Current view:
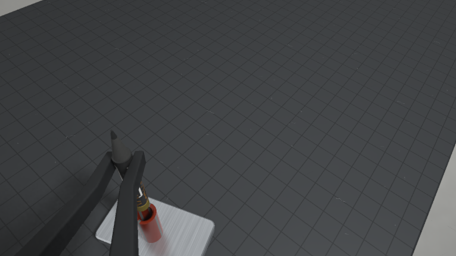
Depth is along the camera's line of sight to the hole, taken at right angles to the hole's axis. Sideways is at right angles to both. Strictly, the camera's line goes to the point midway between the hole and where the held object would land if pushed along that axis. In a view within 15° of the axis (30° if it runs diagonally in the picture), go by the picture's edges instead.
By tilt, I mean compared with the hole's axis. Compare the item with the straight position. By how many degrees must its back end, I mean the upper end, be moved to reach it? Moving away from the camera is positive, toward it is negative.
+3.4°

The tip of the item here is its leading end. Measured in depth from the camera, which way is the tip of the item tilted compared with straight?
Away from the camera

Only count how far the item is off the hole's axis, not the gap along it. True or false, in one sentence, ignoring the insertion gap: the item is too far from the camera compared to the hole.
True, it is too far from the camera.

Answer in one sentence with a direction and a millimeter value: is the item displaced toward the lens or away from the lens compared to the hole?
It is displaced 1.8 mm away from the lens.

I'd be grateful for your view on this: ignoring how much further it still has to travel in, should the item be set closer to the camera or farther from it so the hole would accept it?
closer
